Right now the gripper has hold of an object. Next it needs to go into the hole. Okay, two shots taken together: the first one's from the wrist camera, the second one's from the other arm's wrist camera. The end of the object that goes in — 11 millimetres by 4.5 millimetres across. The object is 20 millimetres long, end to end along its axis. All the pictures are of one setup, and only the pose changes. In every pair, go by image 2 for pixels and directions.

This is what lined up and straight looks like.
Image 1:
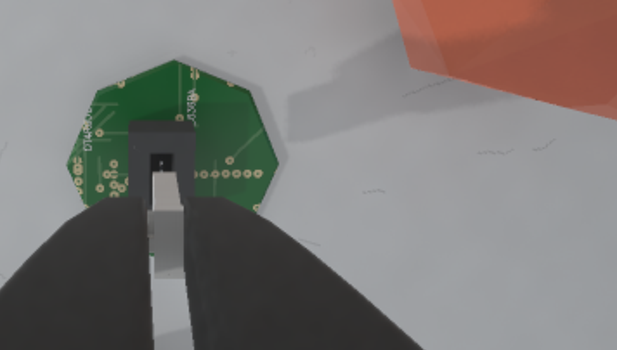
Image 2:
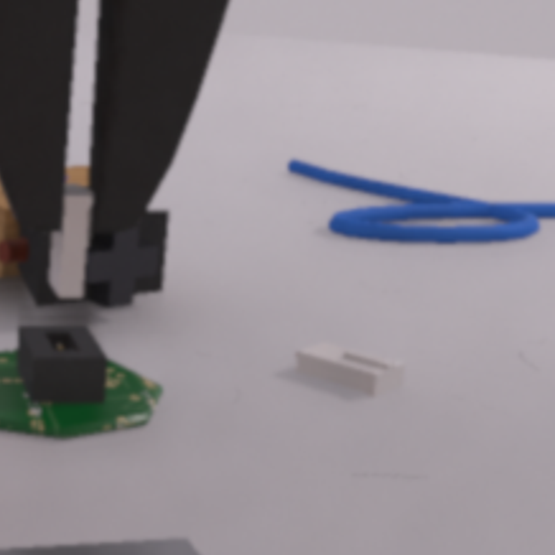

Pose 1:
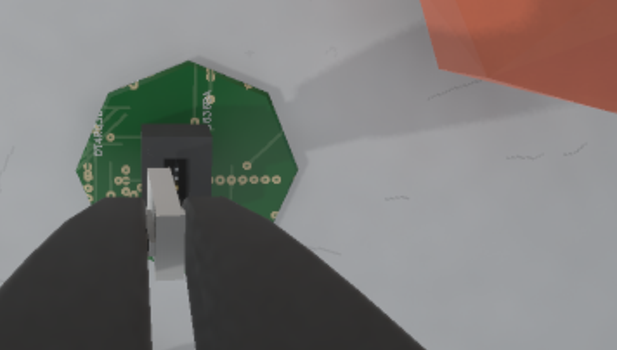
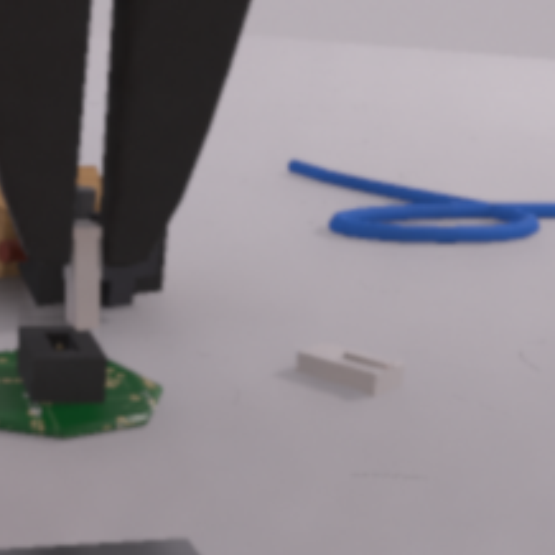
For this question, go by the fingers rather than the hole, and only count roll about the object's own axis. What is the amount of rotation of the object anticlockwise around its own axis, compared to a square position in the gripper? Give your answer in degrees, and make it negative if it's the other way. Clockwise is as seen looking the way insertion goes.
0
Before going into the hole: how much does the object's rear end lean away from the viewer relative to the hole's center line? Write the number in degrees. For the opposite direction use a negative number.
5
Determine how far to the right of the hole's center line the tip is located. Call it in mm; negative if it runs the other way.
3.8
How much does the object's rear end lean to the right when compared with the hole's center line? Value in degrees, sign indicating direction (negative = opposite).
-5
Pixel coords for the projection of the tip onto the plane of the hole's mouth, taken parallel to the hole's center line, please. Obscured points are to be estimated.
(81, 341)
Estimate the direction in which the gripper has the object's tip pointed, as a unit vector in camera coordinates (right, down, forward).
[0.02, 0.99, 0.16]

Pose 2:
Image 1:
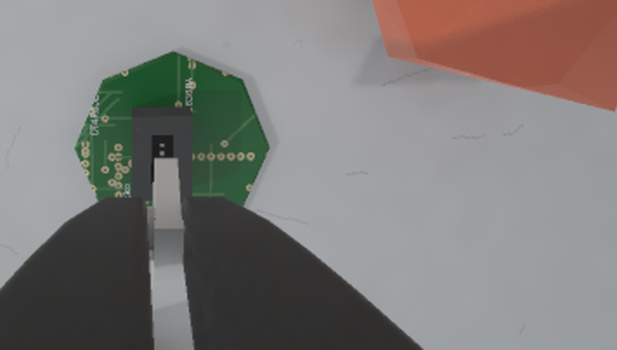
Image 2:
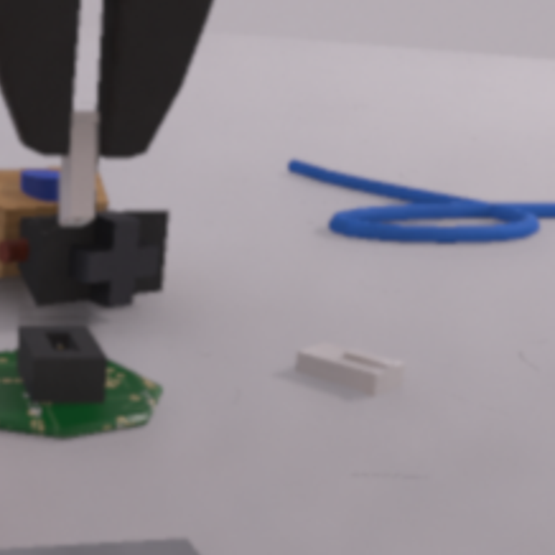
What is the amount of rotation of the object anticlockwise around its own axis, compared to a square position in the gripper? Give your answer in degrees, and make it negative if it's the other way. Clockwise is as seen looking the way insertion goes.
0
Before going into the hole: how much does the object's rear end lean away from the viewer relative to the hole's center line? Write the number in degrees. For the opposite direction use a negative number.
20
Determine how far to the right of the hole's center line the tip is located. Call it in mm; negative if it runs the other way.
1.3
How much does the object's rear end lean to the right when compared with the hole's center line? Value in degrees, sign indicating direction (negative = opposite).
-3
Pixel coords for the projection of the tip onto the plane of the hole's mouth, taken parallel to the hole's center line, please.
(67, 347)
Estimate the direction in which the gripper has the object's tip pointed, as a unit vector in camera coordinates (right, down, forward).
[-0.01, 1.00, -0.09]

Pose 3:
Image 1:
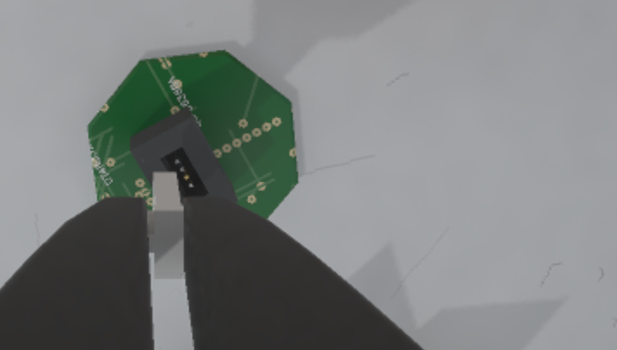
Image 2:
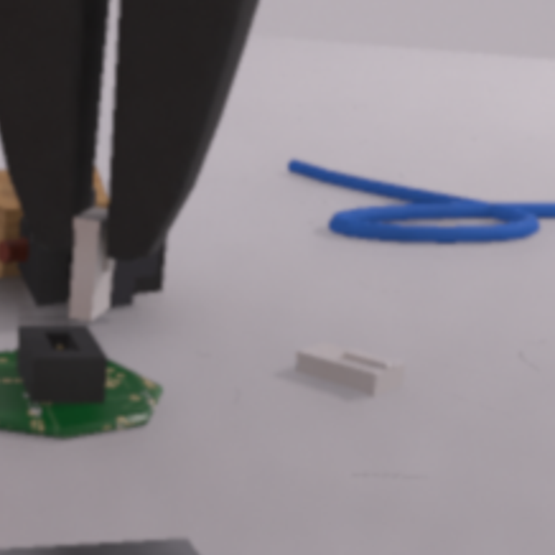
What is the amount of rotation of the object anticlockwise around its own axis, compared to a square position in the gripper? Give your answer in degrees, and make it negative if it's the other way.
0
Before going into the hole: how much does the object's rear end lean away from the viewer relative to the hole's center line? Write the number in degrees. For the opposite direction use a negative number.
0
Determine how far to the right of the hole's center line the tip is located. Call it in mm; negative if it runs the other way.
4.9
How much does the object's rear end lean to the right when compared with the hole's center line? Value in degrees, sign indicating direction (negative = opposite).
0
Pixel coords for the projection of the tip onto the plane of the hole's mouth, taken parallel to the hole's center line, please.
(87, 341)
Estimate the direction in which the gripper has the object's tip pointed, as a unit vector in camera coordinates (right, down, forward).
[-0.08, 0.97, 0.24]

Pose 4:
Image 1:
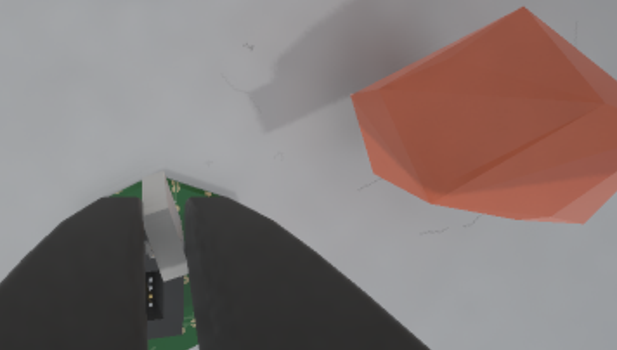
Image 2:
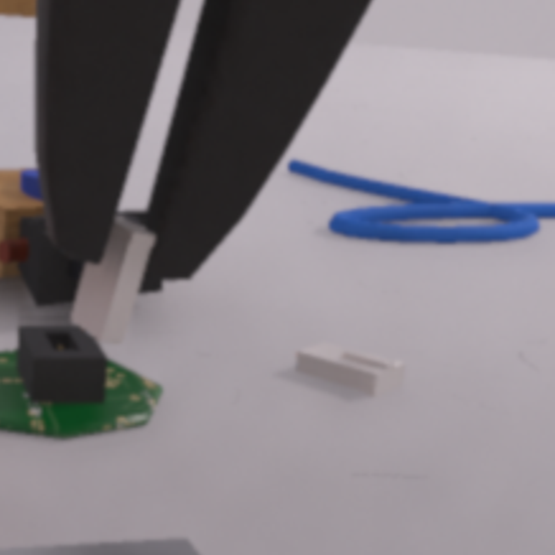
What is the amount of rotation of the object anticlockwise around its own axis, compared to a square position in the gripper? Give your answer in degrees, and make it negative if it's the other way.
19
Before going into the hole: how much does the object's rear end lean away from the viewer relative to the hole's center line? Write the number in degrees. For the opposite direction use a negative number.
2
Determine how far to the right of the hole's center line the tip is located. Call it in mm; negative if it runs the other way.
6.1
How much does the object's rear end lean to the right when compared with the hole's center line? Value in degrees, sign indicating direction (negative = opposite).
11
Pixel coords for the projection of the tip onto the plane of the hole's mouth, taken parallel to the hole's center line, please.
(91, 387)
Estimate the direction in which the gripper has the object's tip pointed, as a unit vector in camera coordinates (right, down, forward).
[-0.27, 0.94, 0.20]
